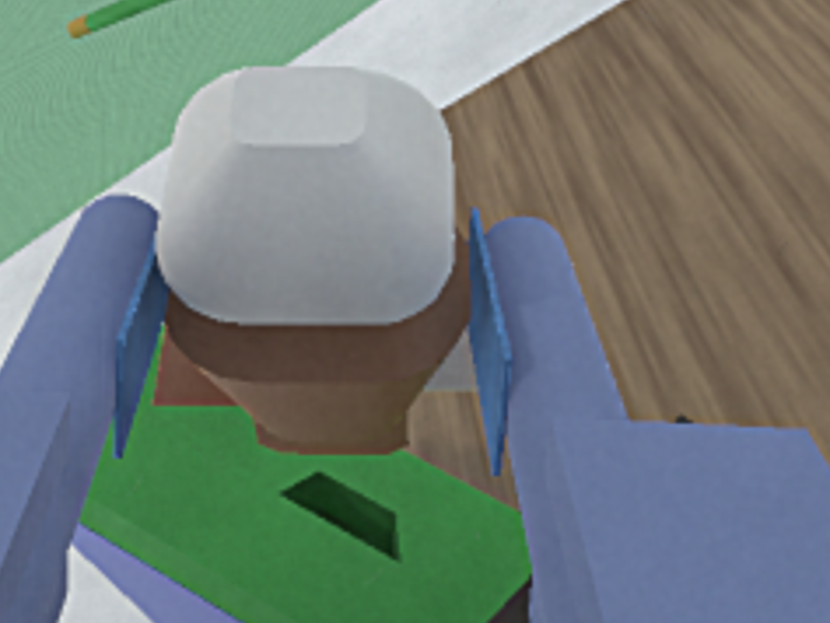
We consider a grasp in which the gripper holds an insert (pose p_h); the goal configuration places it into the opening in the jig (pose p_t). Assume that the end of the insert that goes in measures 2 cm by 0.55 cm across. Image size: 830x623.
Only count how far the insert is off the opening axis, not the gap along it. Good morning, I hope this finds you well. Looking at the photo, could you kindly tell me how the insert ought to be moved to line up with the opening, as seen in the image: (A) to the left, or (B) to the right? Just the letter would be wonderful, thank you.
B
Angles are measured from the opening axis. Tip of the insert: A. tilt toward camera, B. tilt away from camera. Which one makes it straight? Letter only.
B
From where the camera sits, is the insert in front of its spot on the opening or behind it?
behind
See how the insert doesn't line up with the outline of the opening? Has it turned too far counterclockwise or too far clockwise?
counterclockwise
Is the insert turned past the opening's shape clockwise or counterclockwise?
counterclockwise
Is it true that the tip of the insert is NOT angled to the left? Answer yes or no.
yes
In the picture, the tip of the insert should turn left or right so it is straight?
left
